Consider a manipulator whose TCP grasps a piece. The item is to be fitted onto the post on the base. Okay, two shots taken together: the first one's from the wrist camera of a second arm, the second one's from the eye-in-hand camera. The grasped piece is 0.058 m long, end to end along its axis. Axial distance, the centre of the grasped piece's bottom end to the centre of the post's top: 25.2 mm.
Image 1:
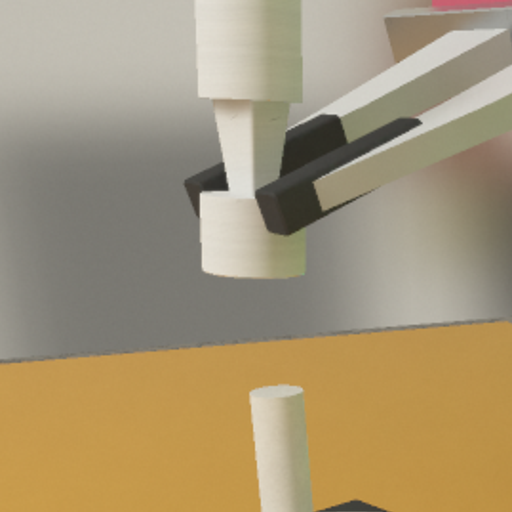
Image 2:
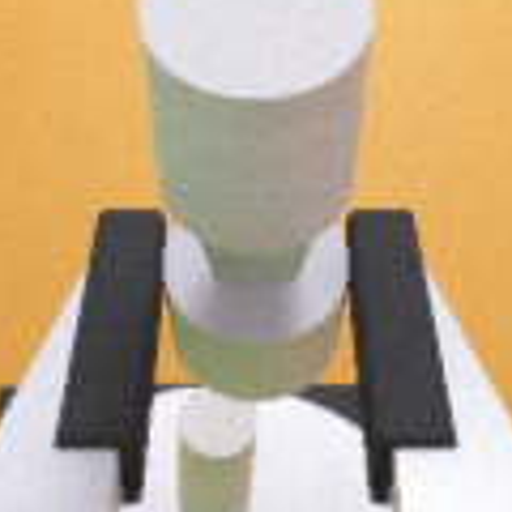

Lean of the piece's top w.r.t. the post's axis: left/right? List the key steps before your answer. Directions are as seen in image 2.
Lower end at (255, 325)
50 mm back along its center line: (255, 65)
If it were straight, that would be at (282, 41)
The difference has a component of 24.7 px left
At about 10.78 px/mm, that's 24.7 / 10.78 = 2.3 mm
Its top leans asin(2.3 / 50) = 3° that way, so its lower end points right
Answer: left

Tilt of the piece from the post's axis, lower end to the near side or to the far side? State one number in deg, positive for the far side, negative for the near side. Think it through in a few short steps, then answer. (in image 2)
Lower end at (255, 325)
50 mm back along its center line: (255, 65)
If it were straight, that would be at (282, 41)
The difference has a component of 24.1 px to the near side
At about 7.7 px/mm, that's 24.1 / 7.7 = 3.1 mm
Its top leans asin(3.1 / 50) = 4° that way, so its lower end points to the far side
Answer: 4
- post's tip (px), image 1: (276, 391)
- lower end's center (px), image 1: (254, 271)
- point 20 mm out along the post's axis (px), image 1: (267, 298)
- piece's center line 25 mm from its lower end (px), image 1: (251, 145)
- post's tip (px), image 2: (218, 419)
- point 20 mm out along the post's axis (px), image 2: (222, 347)
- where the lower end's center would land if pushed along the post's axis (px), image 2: (247, 418)
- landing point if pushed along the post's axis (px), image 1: (265, 388)

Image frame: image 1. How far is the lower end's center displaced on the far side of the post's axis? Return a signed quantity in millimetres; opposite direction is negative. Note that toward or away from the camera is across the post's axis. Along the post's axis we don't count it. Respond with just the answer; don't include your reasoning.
3.5
